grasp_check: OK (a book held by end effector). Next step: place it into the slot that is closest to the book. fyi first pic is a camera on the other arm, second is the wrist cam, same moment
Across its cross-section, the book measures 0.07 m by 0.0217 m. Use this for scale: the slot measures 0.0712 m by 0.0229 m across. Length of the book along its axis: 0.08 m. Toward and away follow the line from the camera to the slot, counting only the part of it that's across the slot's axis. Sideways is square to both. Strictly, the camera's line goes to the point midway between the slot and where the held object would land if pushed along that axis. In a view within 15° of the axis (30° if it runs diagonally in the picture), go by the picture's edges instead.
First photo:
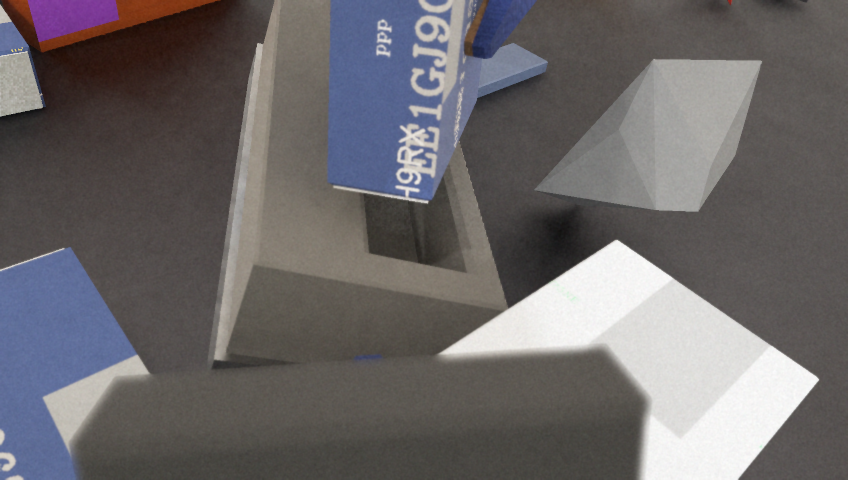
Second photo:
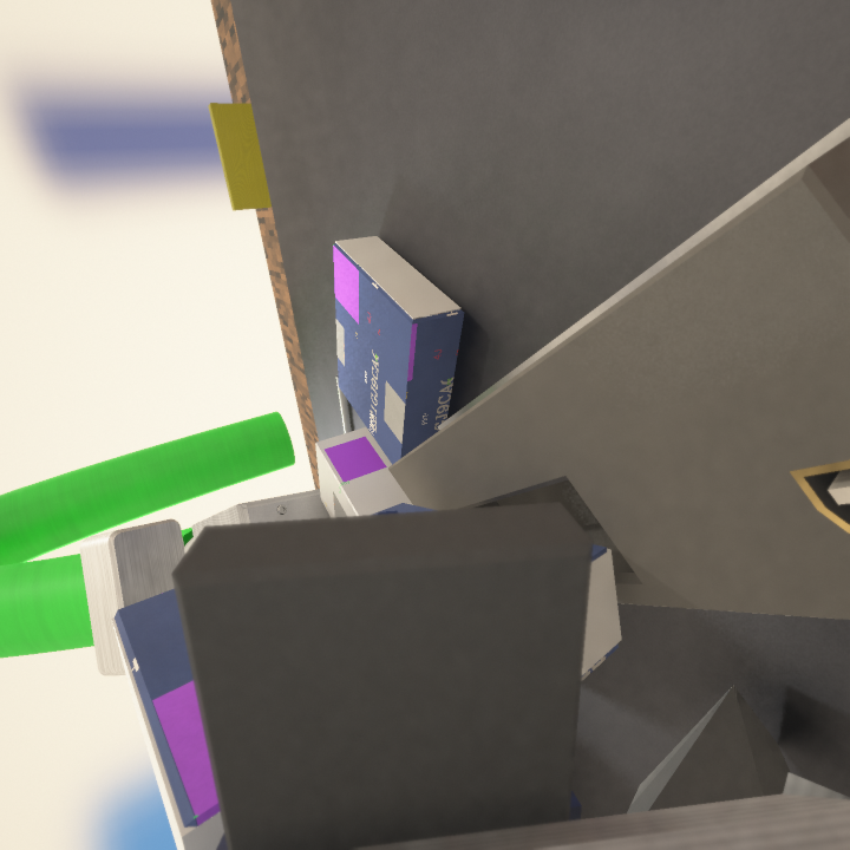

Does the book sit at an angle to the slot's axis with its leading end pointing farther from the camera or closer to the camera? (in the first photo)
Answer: Closer
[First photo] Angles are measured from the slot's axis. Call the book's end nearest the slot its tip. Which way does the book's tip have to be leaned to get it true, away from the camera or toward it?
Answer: Away
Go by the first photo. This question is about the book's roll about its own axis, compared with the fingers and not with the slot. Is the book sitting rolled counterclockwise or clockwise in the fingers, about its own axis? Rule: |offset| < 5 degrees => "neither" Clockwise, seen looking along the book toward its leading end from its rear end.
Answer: Counterclockwise
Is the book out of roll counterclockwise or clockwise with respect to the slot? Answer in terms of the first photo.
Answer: Clockwise
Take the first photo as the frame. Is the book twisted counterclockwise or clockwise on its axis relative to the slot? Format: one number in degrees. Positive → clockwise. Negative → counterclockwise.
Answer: 21
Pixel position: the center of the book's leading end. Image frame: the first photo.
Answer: (414, 139)
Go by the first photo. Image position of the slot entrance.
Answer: (405, 161)
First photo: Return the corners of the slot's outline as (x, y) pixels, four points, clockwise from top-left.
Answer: (355, 80), (428, 101), (470, 268), (371, 248)
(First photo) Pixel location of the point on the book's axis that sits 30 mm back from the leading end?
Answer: (425, 13)
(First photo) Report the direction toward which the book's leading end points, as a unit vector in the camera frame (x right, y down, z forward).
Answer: [-0.08, 0.87, 0.48]
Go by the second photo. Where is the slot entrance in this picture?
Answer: (509, 541)
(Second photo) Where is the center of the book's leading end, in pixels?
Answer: (491, 557)
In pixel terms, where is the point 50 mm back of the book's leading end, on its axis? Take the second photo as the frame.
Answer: (318, 651)
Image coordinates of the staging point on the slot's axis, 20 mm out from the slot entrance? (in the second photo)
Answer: (456, 590)
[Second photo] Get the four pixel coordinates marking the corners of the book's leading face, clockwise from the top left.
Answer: (407, 504), (608, 548), (619, 638), (417, 563)
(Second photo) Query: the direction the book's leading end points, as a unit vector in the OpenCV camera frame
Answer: [0.77, -0.20, 0.60]
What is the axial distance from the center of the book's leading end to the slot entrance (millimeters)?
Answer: 7.0 mm
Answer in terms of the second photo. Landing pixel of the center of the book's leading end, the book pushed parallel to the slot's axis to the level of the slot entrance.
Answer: (509, 541)
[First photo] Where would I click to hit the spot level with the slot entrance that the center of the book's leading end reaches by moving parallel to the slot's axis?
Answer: (404, 161)
